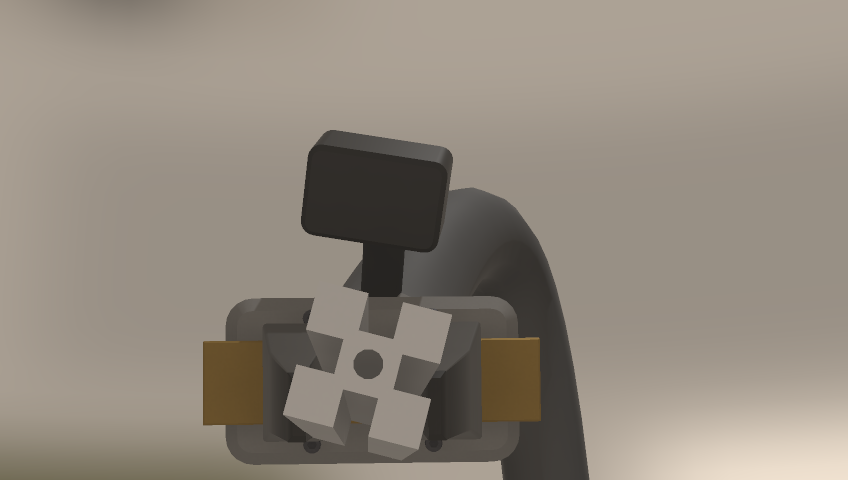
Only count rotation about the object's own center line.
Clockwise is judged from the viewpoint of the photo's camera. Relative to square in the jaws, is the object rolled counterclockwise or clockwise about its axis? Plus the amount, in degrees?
15° clockwise
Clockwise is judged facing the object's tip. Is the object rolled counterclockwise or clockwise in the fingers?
clockwise
